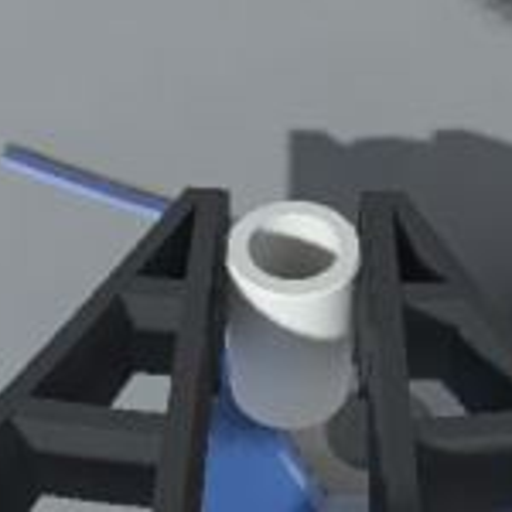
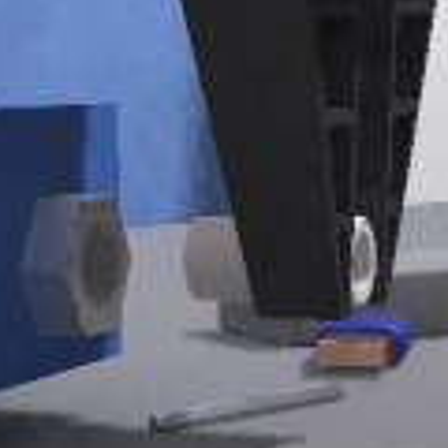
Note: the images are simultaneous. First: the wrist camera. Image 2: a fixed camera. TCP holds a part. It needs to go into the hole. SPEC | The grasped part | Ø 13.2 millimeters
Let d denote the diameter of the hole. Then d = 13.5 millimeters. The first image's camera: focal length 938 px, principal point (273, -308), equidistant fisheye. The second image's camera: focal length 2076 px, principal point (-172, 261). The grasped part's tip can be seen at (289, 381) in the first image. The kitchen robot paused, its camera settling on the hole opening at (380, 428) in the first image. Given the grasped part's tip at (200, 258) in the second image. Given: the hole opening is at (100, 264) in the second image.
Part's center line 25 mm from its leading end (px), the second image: (358, 261)
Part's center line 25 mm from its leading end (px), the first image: (293, 250)
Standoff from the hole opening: 11.7 mm
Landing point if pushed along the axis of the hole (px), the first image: (288, 428)
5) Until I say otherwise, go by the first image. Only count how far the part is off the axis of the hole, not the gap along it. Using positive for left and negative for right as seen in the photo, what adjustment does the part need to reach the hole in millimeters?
-11.1 mm
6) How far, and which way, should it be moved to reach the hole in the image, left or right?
11.1 mm right
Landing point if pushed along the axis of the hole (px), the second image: (130, 256)
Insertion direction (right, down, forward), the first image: [0.00, 0.96, 0.27]
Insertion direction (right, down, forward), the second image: [-0.85, -0.02, 0.53]
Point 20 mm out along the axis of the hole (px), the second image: (224, 267)
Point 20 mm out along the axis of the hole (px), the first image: (395, 343)
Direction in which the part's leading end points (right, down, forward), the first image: [0.00, 0.96, 0.27]
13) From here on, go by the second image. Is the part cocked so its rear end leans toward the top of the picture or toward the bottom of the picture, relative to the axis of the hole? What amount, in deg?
0 deg
